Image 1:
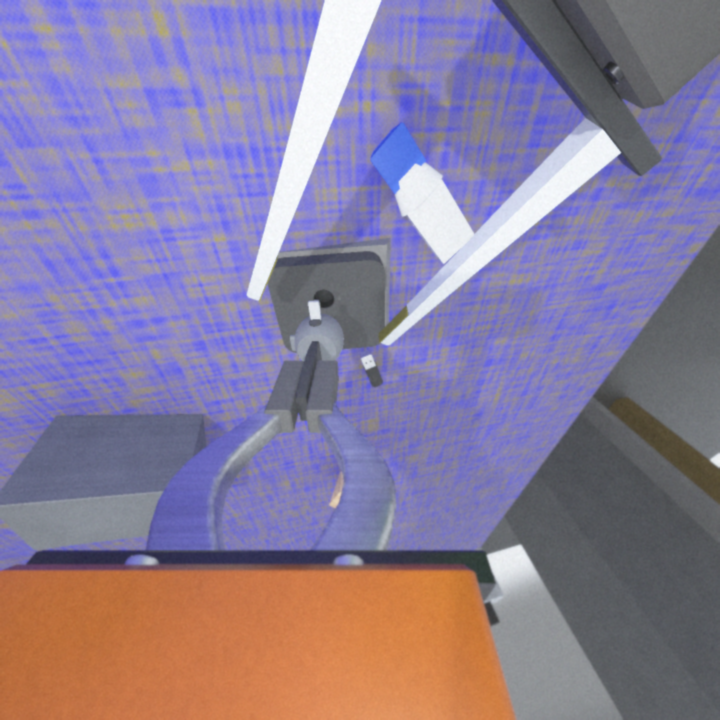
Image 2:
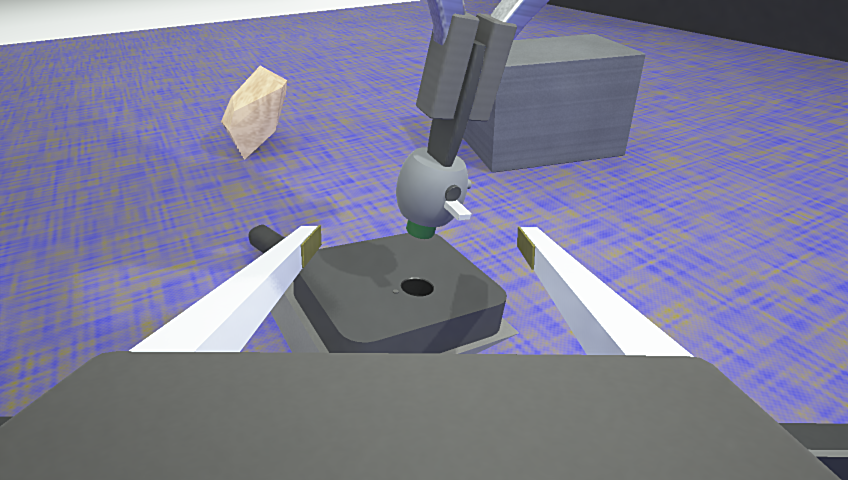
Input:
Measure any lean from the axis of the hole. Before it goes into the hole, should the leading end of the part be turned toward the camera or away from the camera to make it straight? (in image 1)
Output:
toward

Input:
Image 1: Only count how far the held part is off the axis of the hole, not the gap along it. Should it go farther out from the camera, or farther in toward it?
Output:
Farther in toward the camera, 2.8 mm.

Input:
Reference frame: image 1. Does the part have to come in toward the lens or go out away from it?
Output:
in

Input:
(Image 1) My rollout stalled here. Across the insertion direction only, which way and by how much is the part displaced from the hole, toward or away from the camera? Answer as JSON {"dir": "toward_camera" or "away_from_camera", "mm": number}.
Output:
{"dir": "away_from_camera", "mm": 2.8}

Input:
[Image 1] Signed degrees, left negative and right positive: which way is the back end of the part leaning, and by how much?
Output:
-5°
